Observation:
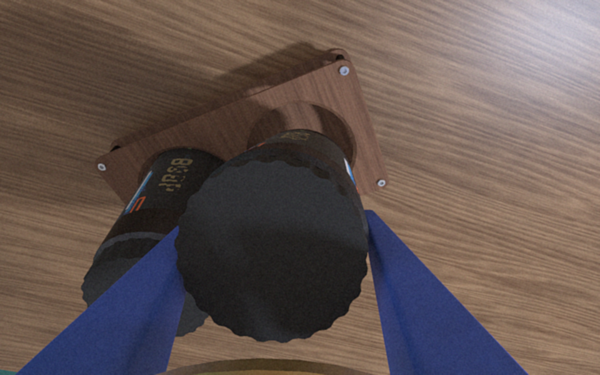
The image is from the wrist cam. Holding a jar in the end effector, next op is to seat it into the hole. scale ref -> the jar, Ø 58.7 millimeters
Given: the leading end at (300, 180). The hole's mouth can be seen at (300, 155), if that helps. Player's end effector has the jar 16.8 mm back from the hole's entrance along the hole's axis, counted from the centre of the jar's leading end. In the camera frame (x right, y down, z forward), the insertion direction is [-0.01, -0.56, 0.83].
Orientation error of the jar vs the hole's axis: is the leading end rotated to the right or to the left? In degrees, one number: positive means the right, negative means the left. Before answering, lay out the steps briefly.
Leading end at (300, 180)
50 mm back along its center line: (291, 203)
If it were straight, that would be at (301, 239)
The difference has a component of 9.4 px to the left
At about 2.23 px/mm, that's 9.4 / 2.23 = 4.2 mm
Its tail end leans asin(4.2 / 50) = 5° that way, so its leading end points to the right
=> 5

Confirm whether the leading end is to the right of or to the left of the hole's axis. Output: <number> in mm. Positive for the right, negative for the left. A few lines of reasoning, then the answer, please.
Leading end at (300, 180), hole at (300, 155)
Gap along the axis ≈ 16.8 mm
Pushed straight in, it lands at (300, 165)
Its miss has a component of 0.3 px to the right
Scale that way ≈ 1.66 px/mm
Offset = 0.3 / 1.66 = 0.2 mm
=> 0.2

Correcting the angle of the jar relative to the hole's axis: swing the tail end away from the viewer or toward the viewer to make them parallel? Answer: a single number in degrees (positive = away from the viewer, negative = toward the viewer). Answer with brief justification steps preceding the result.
If it were straight, the jar would be seen about 33° from end-on
It's seen about 13° from end-on
Its tail end leans 33 - 13 = 20° toward the viewer, so its leading end points away from the viewer
=> 20

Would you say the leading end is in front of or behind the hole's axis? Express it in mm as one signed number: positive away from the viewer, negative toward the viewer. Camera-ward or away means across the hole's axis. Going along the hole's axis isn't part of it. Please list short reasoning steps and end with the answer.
Leading end at (300, 180), hole at (300, 155)
Gap along the axis ≈ 16.8 mm
Pushed straight in, it lands at (300, 165)
Its miss has a component of 10.3 px away from the viewer
Scale that way ≈ 1.45 px/mm
Offset = 10.3 / 1.45 = 7.1 mm
=> 7.1

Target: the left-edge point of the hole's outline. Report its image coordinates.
(246, 155)

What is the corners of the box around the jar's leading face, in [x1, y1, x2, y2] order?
[253, 132, 348, 225]
